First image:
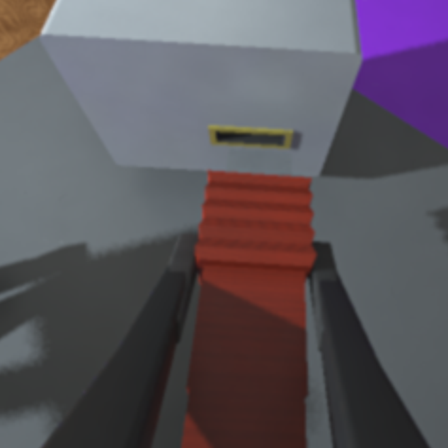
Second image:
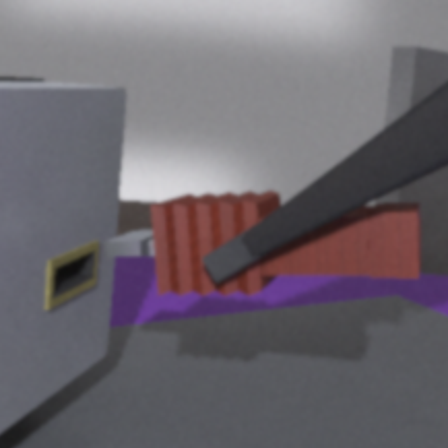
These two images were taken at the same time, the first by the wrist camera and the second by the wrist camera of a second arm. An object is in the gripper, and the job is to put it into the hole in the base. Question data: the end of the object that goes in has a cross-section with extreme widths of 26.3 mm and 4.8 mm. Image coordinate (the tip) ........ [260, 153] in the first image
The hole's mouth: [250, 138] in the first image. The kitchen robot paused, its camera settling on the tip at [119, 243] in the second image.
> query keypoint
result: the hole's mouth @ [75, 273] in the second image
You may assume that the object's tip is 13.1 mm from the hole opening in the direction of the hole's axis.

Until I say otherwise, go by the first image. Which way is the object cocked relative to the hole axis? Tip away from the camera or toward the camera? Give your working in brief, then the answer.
If it were straight, the object would be seen about 64° from end-on
It's seen about 53° from end-on
Its back end leans 64 - 53 = 11° toward the camera, so its tip points away from the camera
Answer: away
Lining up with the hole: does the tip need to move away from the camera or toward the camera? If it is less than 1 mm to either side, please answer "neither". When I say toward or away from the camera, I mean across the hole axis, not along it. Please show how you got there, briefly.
The first image: tip at [260, 153], hole at [250, 138]
The second image: tip at [119, 243], hole at [75, 273]
Let g be the gap along the axis, d the offset away from the first image's camera, and s the offset to the right in the first image
s ≈ 4.7 mm
In the first image it looks 5.9 mm out along the axis: 0.88 g + 0.48 d - 0.01 s = 5.9
In the second image it looks -12.5 mm across the axis (down is positive): 0.96 d - 0.27 s = -12.5
Solving: g = 13.1 mm, d = -11.7 mm
Answer: away
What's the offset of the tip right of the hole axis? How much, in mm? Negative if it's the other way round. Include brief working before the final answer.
Tip at [260, 153], hole at [250, 138]
Gap along the axis ≈ 13.1 mm
Pushed straight in, it lands at [261, 126]
Its miss has a component of 10.5 px right
Scale that way ≈ 2.22 px/mm
Offset = 10.5 / 2.22 = 4.7 mm
Answer: 4.7
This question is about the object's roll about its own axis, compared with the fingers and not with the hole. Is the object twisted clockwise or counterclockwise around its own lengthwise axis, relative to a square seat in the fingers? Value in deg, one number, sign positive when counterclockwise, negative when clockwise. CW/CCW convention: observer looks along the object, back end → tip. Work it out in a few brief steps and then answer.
Across its tip, its midline runs from [230, 151] to [289, 155]
Square in the fingers, that would run from [230, 152] to [289, 155]
So it's rolled about 1° clockwise
Answer: -1
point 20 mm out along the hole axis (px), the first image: [247, 179]
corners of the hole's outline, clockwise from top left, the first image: [217, 132], [283, 136], [282, 144], [218, 141]
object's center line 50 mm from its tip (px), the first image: [253, 274]
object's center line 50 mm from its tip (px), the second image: [267, 239]
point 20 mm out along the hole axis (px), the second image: [130, 283]
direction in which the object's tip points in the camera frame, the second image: [-0.89, -0.02, 0.46]
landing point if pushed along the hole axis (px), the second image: [83, 237]
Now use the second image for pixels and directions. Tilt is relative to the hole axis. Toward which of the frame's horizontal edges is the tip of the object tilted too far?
Toward the bottom edge
